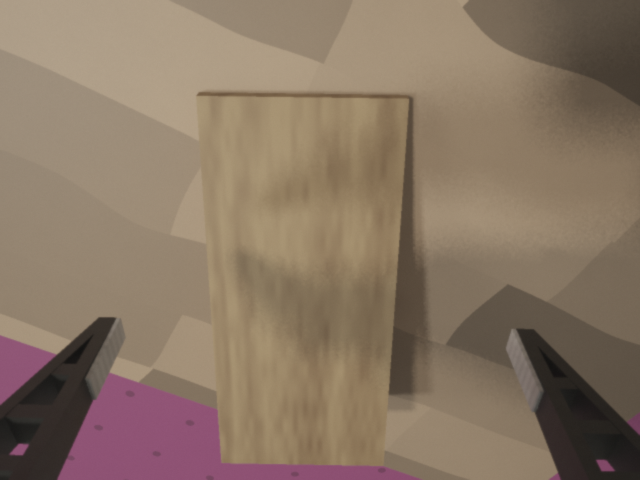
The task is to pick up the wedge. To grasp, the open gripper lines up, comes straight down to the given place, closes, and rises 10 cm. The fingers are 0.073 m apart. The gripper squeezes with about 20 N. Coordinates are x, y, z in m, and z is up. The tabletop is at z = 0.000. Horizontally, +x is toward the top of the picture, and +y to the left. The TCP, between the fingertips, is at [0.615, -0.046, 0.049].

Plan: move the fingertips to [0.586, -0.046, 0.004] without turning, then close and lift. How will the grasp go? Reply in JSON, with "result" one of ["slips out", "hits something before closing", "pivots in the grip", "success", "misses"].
{"result": "success"}

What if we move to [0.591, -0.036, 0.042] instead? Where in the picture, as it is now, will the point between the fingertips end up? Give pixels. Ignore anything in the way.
[270, 391]

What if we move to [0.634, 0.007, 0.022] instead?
[71, 178]

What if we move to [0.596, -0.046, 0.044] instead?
[316, 384]

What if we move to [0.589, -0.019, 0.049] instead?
[190, 420]

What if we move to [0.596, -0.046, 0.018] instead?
[318, 306]

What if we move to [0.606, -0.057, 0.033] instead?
[364, 314]

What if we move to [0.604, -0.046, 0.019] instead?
[318, 282]
